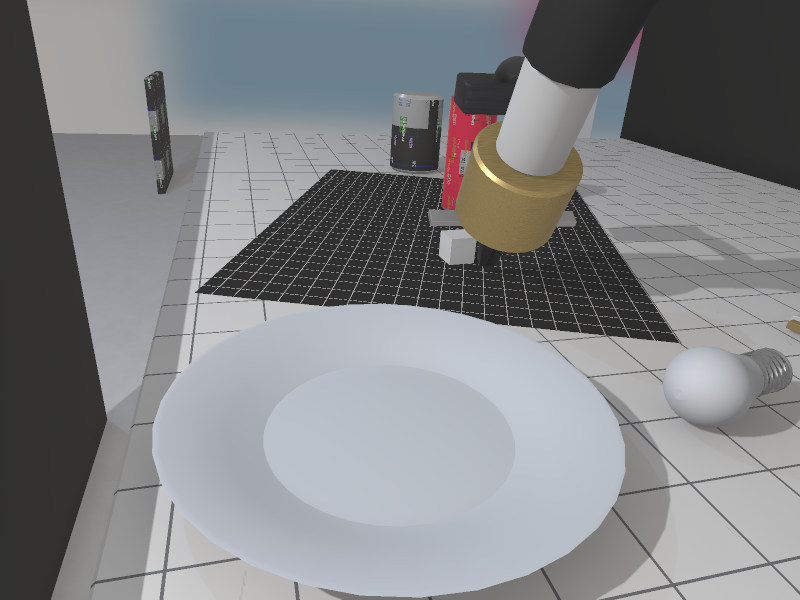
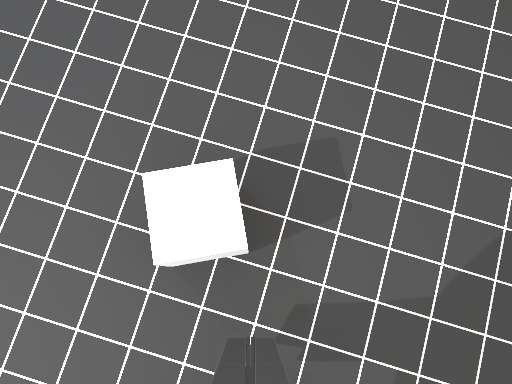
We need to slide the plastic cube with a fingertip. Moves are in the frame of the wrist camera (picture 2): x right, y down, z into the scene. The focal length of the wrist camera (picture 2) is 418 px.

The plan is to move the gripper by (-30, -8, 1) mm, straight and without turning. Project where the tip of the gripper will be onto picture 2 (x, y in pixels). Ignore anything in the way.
(143, 320)

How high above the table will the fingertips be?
12 mm

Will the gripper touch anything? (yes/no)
no

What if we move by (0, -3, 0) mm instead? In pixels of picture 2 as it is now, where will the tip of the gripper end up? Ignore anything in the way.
(250, 341)

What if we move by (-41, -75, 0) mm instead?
(101, 78)

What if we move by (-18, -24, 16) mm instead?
(194, 256)
